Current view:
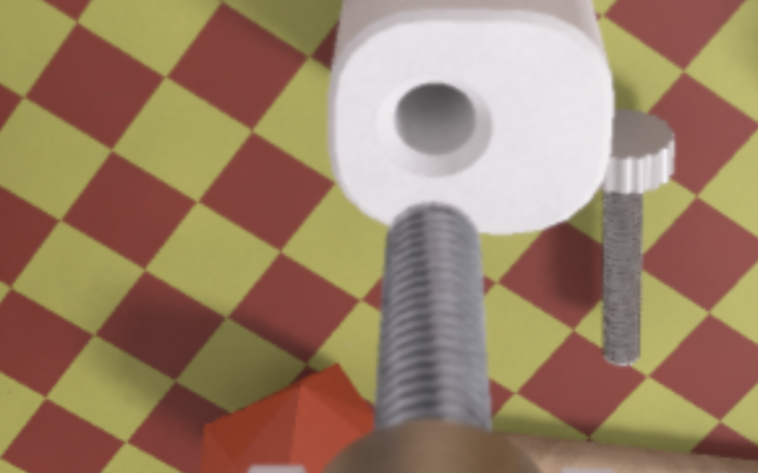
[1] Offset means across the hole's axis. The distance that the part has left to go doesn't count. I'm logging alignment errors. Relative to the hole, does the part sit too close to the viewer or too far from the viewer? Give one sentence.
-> It sits too close to the viewer.
